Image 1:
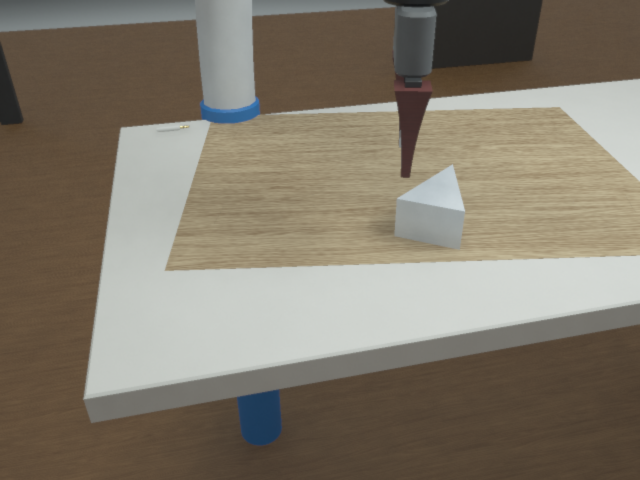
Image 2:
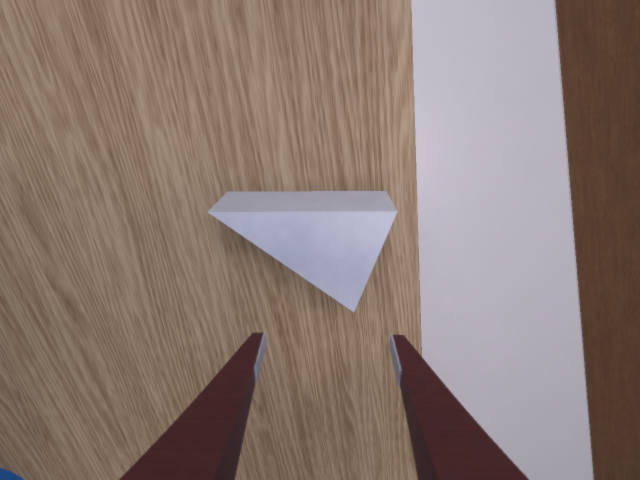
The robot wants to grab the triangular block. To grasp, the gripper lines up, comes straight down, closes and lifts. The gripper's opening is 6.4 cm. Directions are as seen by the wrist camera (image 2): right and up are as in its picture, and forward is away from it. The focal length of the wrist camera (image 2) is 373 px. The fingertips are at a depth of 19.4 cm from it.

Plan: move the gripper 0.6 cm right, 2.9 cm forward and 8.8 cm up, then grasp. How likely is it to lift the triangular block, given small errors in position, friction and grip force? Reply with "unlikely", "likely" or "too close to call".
unlikely
